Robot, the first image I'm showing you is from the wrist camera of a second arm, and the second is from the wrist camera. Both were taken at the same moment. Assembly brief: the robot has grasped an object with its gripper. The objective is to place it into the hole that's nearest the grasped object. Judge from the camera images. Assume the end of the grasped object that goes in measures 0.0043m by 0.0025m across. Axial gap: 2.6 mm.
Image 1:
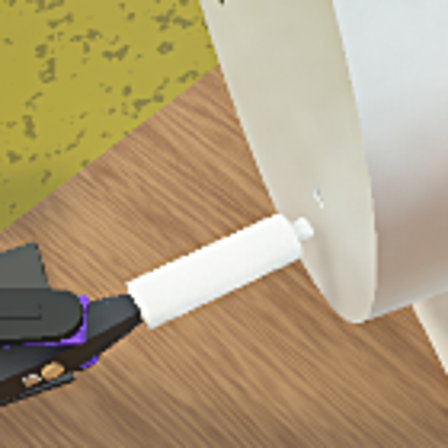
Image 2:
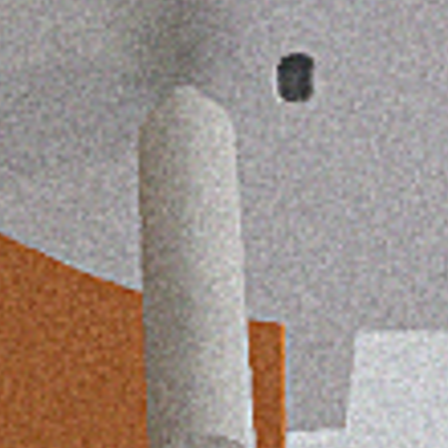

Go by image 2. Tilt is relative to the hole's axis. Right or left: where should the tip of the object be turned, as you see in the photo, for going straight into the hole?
right

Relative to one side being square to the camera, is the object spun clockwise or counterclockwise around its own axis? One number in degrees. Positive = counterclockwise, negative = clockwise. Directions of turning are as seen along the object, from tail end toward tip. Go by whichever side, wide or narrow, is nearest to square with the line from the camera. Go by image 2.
-1

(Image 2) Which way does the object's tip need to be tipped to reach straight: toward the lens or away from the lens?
Away from the lens, by 9°.

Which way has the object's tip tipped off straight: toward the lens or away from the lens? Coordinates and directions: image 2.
Toward the lens, by 9°.

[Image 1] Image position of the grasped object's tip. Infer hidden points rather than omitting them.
[308, 226]

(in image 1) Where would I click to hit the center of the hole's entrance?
[317, 195]

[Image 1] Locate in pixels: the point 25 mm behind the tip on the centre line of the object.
[205, 274]

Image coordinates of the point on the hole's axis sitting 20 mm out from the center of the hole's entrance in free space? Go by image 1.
[227, 226]

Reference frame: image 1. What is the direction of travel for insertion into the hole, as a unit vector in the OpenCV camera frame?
[0.93, -0.34, 0.15]

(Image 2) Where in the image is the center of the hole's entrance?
[294, 79]

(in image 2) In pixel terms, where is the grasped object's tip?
[183, 103]

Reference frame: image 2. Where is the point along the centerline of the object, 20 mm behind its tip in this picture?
[192, 276]

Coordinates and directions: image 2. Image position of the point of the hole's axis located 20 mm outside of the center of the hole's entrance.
[299, 224]

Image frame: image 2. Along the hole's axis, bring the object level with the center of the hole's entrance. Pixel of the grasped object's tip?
[183, 85]

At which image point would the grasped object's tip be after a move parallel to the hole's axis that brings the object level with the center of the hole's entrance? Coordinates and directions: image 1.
[319, 223]
